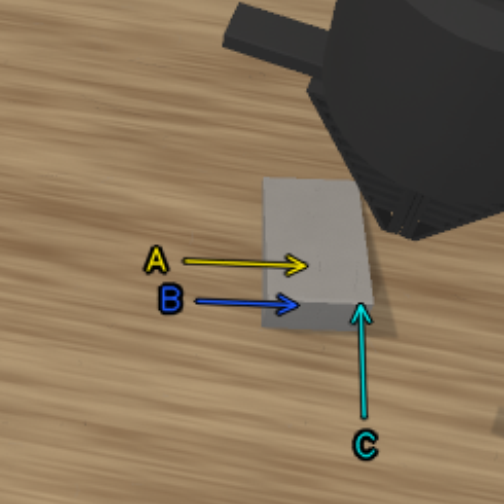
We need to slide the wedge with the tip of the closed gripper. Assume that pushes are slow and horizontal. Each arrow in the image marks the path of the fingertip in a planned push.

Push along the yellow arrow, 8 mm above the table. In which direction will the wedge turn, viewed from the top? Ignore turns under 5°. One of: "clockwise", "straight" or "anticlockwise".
straight
